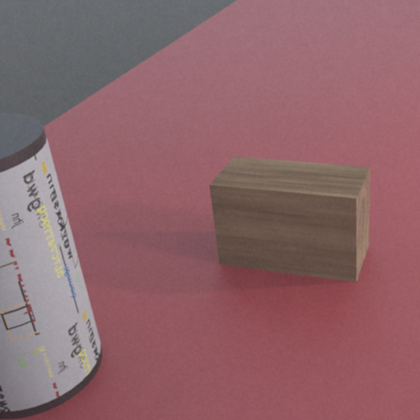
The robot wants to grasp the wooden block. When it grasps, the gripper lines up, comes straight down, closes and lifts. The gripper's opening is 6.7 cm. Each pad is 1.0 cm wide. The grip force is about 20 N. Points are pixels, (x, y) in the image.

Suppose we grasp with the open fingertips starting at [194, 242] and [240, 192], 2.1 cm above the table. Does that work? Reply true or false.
false
